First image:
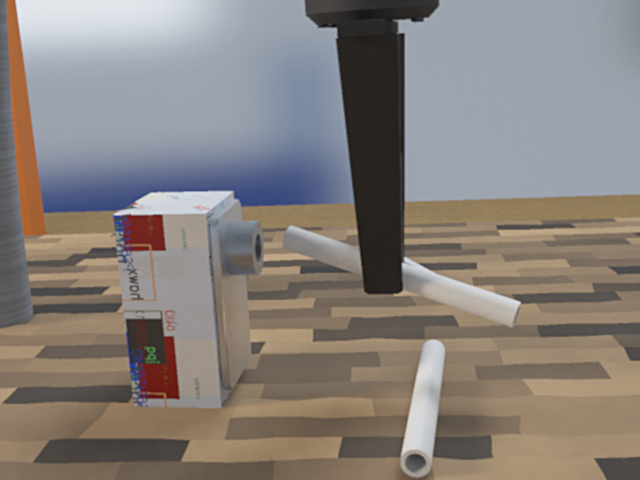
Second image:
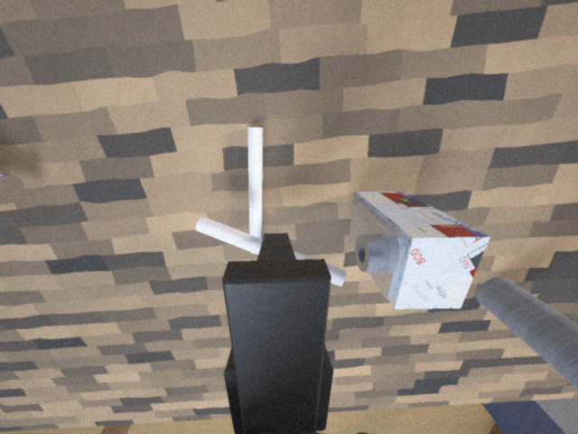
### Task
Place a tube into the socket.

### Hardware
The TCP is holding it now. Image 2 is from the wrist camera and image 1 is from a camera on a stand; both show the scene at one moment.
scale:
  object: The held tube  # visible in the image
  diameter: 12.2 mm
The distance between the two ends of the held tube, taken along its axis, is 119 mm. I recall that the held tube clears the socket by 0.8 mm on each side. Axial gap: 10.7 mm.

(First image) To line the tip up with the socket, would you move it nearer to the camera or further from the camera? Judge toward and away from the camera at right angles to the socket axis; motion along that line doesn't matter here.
nearer

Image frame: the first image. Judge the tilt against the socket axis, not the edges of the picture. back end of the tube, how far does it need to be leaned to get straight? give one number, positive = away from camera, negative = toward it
+12.5°

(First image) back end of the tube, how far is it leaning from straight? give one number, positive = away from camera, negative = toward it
-12.5°

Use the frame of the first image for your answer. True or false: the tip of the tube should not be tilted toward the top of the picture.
True

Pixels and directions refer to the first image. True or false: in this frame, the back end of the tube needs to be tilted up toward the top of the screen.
True

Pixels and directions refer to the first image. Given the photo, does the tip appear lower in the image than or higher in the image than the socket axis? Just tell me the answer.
higher

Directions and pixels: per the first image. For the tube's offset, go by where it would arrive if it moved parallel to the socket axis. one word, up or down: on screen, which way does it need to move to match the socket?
down

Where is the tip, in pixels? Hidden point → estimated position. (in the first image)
(288, 237)

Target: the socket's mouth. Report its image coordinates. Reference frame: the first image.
(258, 248)

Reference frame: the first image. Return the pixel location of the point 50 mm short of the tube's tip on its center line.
(378, 268)

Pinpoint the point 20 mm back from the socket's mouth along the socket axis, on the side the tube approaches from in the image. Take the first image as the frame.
(299, 247)

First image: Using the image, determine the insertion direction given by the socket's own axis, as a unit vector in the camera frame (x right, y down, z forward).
[-0.99, 0.01, 0.14]

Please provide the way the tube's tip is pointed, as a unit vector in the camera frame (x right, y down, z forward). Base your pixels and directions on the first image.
[-0.89, -0.30, 0.34]

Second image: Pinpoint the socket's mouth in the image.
(361, 252)

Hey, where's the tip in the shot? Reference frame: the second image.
(342, 278)

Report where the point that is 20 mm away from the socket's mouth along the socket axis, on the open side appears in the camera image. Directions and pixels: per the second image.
(332, 253)

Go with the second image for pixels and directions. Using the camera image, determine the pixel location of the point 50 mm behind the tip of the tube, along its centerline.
(279, 254)

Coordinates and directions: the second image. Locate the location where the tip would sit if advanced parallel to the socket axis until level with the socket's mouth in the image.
(357, 278)

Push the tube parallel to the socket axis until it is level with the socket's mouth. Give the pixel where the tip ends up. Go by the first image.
(267, 237)

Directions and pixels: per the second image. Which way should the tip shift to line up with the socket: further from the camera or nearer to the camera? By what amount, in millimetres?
nearer, 12.8 mm

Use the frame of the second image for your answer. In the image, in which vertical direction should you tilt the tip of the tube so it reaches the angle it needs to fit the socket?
Up

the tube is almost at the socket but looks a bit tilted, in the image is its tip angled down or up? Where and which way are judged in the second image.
its tip is angled down.
